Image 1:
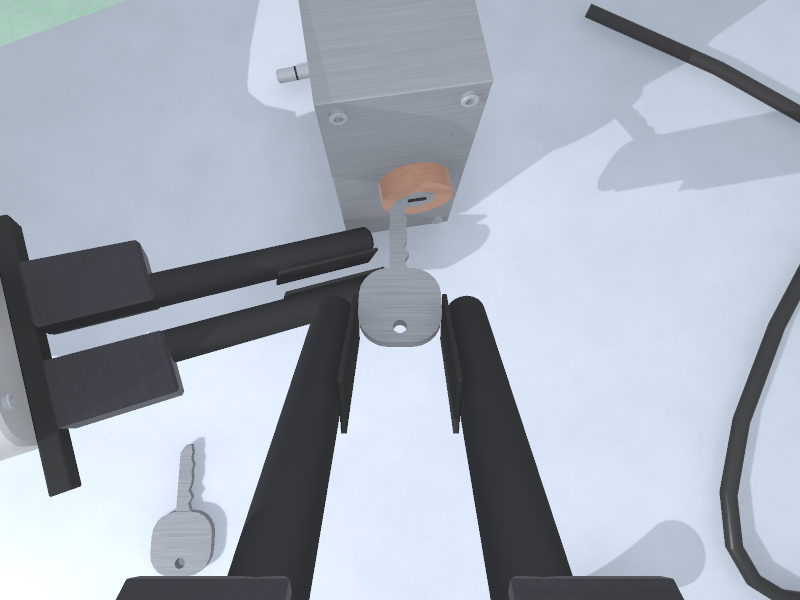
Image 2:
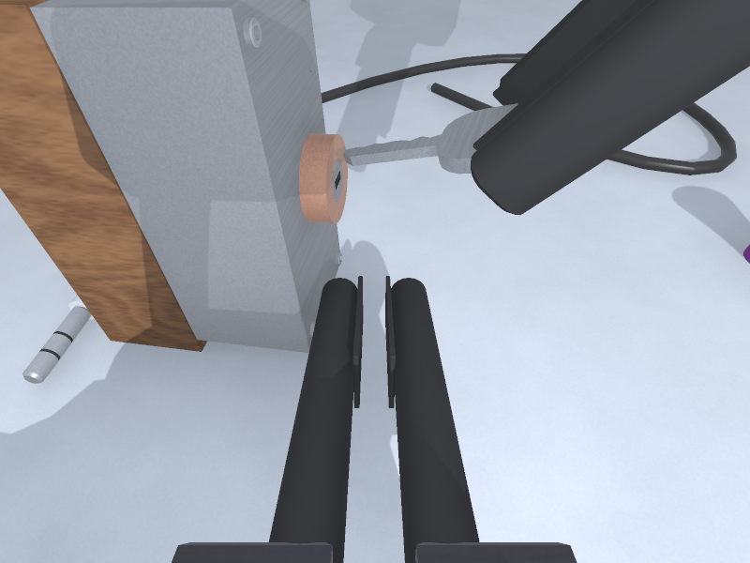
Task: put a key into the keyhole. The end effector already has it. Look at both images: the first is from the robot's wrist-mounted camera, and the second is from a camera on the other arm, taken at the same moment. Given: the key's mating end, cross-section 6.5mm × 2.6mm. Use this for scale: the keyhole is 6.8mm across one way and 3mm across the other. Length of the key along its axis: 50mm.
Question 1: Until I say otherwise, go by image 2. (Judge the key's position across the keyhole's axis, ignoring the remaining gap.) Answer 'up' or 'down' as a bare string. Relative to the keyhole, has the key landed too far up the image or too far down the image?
up
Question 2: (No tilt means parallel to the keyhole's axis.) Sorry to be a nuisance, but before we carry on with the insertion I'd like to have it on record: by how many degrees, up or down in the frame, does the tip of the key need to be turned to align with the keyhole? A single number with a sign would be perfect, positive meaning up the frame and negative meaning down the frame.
+8°
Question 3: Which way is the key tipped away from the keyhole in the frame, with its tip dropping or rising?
dropping
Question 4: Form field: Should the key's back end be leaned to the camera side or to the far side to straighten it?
The back end should be leaned 16° to the far side.
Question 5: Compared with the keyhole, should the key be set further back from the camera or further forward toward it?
Further back
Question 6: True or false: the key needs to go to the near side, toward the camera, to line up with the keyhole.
False
